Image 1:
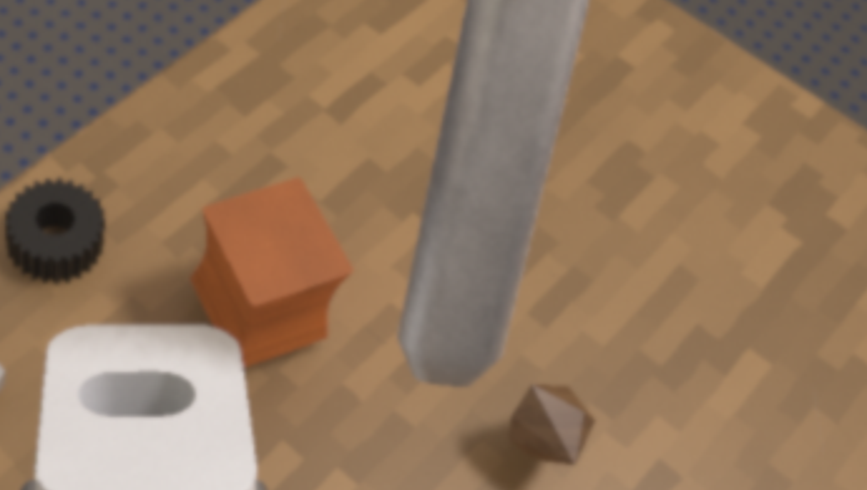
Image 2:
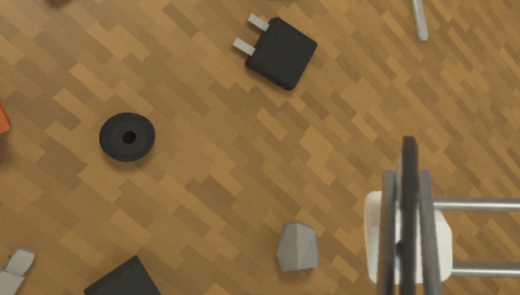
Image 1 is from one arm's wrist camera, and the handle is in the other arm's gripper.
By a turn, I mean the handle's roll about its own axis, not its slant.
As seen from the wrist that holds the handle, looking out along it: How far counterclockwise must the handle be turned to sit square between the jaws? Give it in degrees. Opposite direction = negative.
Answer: 2
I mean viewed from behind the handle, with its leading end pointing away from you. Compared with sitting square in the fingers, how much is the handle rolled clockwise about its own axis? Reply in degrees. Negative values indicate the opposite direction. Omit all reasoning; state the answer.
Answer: 2
